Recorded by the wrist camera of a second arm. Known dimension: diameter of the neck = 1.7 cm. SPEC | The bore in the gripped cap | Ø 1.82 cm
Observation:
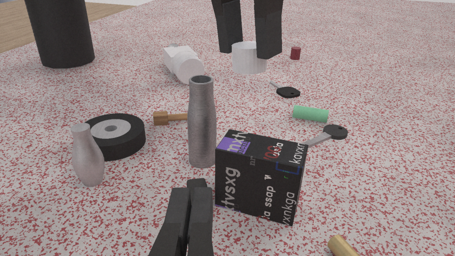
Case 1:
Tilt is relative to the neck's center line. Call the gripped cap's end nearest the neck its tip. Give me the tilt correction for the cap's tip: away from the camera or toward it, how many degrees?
Away from the camera, 3°
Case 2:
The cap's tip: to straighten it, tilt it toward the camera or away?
Away, by 3°.
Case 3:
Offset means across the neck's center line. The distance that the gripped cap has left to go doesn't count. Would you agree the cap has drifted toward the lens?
Yes
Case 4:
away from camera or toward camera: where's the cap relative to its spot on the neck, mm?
toward camera, 7.5 mm
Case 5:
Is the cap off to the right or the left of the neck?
It's off to the right.
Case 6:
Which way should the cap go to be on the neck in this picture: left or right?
left
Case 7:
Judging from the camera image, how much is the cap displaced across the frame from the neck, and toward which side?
32.5 mm toward the right
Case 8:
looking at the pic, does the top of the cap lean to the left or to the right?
left
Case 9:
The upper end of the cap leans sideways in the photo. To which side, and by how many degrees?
Left, 4°
